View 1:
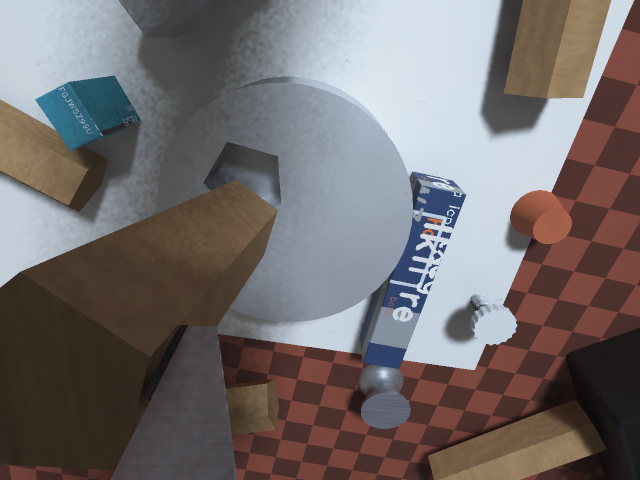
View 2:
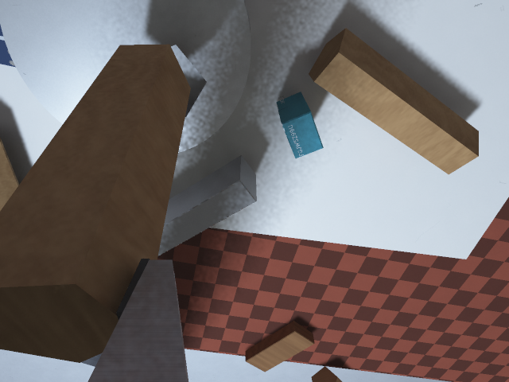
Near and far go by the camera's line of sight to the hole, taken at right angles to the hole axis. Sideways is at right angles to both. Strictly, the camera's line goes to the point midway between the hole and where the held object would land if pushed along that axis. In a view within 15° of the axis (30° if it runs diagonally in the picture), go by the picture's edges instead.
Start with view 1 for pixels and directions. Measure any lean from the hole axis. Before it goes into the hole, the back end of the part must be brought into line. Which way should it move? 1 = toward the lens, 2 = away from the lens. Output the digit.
2
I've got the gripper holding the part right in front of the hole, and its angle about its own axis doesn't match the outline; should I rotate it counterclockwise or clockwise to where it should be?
Rotate it 19.7° counterclockwise.
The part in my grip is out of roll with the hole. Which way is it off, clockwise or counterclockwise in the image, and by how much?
Clockwise, by 19.7°.
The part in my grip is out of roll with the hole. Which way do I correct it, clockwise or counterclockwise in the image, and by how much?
Counterclockwise, by 19.7°.
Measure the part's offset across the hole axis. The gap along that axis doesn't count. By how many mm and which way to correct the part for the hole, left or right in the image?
5.5 mm left
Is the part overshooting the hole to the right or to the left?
right
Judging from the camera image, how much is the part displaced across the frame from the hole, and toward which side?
5.5 mm toward the right
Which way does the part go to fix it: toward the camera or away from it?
Toward the camera, 6.8 mm.
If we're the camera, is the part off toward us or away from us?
away from us
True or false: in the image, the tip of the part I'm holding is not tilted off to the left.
True
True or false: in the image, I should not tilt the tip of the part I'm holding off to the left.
False
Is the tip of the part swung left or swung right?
It's swung right.
